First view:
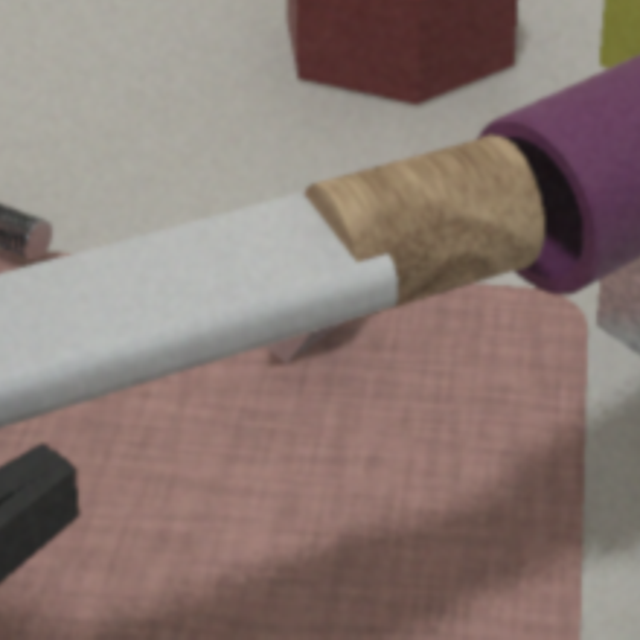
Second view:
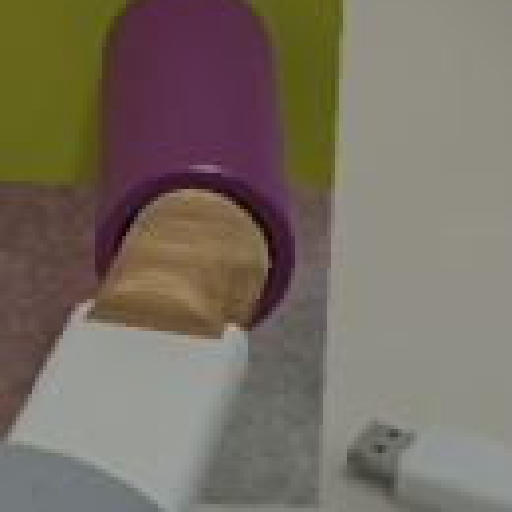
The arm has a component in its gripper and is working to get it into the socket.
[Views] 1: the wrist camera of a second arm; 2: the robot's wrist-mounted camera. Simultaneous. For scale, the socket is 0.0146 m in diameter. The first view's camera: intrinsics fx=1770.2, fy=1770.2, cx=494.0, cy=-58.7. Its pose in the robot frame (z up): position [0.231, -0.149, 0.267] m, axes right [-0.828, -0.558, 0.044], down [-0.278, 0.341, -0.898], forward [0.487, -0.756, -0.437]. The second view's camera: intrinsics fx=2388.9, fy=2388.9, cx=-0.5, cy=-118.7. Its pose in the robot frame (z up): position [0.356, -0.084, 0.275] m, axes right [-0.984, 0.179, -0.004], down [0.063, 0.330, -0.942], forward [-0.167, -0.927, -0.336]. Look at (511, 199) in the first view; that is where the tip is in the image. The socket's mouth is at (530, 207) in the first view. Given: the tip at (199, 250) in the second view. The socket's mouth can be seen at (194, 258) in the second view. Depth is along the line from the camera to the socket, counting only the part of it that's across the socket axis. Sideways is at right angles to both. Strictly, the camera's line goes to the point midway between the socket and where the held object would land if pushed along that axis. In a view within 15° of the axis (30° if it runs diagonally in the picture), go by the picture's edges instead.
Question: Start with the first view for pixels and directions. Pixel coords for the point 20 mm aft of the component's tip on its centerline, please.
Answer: (318, 256)
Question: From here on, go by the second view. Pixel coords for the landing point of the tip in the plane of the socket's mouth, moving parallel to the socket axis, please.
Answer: (199, 235)
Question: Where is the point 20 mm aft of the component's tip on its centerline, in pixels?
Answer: (147, 366)
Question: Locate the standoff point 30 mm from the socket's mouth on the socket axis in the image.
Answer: (201, 441)
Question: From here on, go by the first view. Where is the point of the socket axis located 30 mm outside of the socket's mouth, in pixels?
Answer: (278, 332)
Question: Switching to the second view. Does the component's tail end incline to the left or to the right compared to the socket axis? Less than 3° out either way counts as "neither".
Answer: left
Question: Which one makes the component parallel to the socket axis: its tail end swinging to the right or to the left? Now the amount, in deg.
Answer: 13° right
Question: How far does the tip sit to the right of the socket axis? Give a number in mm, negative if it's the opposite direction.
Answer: 0
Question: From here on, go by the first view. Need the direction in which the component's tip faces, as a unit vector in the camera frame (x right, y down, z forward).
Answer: [0.87, -0.19, 0.45]
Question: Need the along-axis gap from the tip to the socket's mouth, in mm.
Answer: 3
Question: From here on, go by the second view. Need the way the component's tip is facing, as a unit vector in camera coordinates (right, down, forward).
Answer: [0.29, -0.33, 0.90]
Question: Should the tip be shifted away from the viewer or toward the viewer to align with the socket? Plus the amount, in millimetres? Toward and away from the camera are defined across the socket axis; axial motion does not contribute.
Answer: 2 mm away
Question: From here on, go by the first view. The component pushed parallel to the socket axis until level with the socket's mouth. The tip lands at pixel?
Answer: (534, 188)
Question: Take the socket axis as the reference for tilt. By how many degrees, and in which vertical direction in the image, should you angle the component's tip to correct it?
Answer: 9° up
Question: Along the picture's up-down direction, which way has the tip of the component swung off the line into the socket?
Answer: Downward
